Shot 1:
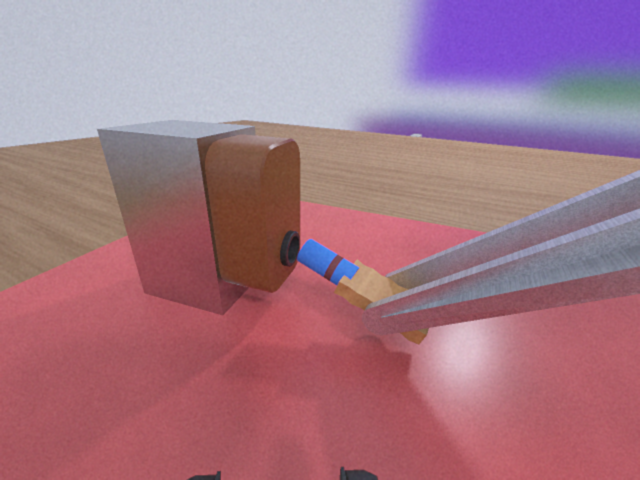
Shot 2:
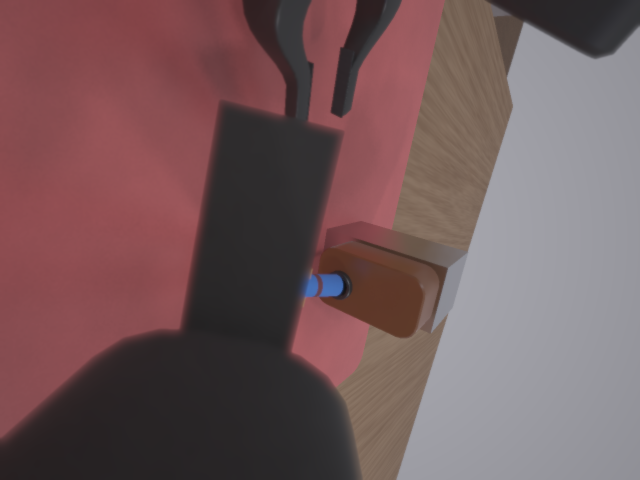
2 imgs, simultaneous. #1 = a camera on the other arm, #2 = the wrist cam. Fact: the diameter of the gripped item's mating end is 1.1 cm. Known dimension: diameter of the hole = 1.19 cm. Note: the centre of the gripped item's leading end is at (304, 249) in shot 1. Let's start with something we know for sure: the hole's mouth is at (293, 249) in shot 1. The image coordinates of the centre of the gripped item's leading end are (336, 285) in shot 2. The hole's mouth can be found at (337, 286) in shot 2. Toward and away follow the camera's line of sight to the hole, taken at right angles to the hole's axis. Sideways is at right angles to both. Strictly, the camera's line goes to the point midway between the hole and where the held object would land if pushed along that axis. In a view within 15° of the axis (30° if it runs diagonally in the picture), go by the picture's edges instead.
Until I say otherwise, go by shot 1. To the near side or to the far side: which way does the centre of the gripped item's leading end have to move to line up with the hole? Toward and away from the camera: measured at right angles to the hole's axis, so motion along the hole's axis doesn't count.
Far side
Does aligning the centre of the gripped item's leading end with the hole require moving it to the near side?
No
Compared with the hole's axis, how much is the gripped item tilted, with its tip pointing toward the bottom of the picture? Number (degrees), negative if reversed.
-20
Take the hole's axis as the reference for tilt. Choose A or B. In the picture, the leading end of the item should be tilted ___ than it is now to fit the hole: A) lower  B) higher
A
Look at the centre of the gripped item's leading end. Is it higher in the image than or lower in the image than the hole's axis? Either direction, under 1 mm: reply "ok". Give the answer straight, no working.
ok
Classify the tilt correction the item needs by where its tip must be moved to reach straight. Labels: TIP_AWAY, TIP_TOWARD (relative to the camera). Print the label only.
TIP_AWAY
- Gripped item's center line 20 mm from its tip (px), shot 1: (345, 274)
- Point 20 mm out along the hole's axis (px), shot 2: (315, 296)
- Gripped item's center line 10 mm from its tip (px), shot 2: (321, 285)
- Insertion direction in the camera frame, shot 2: [0.58, -0.15, 0.80]
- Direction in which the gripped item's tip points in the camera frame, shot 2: [0.78, 0.07, 0.62]
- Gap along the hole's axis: 6.2 mm
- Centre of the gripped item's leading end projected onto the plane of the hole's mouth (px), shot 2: (342, 282)
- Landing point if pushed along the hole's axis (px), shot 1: (290, 247)
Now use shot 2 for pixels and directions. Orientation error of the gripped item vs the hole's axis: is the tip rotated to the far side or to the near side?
Near side
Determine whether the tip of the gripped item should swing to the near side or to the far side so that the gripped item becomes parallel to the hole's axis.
Far side
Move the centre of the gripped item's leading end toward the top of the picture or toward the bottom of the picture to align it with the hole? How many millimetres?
0.7 mm down
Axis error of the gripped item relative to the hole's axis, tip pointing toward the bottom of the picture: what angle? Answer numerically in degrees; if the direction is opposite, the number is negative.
18
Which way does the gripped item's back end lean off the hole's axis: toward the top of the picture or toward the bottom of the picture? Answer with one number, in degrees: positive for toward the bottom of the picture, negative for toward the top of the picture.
-18
